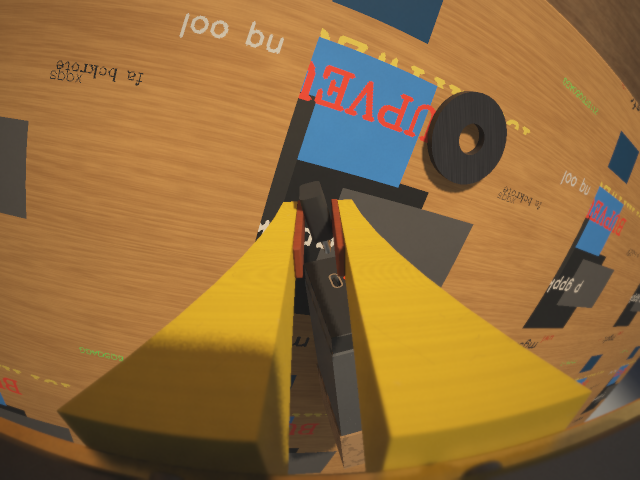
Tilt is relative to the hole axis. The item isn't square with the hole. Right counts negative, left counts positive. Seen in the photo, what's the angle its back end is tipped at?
9°

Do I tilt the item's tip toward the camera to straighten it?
Yes.

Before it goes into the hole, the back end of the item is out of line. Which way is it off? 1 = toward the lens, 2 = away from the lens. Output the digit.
1

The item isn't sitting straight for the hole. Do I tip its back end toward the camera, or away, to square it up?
Away

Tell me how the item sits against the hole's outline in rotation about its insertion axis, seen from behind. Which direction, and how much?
Clockwise, 12 degrees

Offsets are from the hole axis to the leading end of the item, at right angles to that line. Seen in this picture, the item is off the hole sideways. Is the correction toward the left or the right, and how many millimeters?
Toward the right, 2 mm

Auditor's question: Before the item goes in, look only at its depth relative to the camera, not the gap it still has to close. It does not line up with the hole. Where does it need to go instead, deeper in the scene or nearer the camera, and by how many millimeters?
Deeper in the scene, 4 mm
